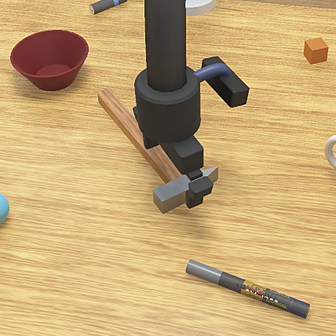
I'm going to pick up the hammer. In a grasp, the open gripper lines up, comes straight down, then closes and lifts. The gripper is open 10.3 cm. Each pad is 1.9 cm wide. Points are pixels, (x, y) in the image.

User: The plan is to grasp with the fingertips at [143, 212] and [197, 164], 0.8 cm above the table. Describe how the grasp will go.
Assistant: It's held firmly, and lifts cleanly.
